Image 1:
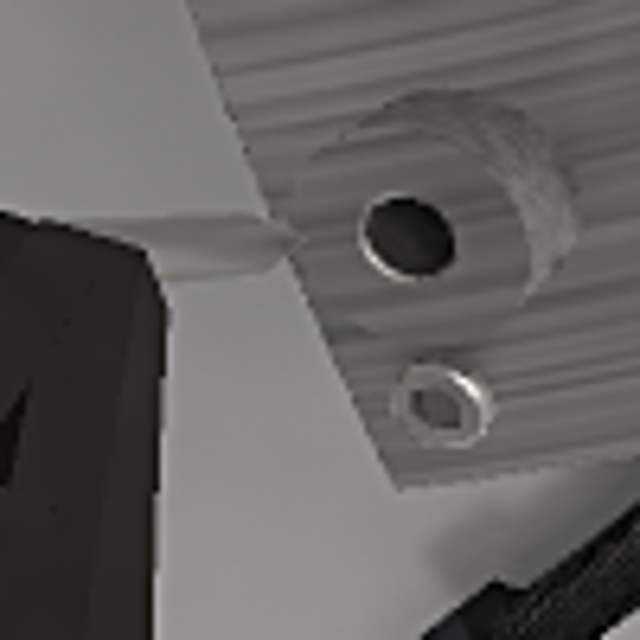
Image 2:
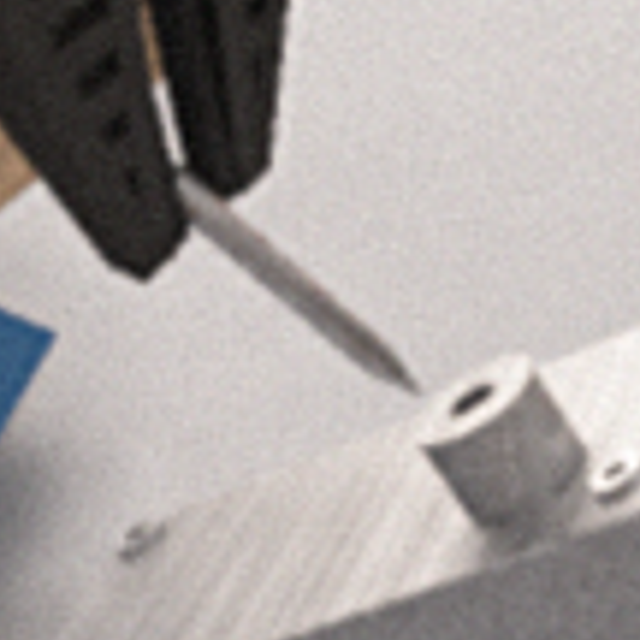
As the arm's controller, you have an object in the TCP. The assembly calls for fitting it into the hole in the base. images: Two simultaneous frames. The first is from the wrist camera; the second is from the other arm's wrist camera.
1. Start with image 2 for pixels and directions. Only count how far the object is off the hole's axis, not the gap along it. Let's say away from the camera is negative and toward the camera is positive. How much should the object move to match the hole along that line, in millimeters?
-2.1 mm
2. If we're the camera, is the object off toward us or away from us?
toward us
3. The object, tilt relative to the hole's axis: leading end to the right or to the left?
Right
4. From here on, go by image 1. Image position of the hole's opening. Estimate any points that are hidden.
[407, 239]
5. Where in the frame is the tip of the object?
[301, 239]
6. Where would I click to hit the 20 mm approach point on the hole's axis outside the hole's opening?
[252, 362]
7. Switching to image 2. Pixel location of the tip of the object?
[420, 394]
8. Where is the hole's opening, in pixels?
[471, 399]
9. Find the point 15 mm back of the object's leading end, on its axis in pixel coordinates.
[288, 282]
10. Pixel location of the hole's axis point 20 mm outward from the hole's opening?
[346, 214]
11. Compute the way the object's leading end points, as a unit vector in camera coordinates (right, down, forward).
[0.70, 0.63, 0.34]
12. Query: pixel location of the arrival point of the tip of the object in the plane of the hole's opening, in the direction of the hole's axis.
[443, 428]
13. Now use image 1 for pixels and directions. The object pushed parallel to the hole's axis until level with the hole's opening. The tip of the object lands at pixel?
[328, 220]
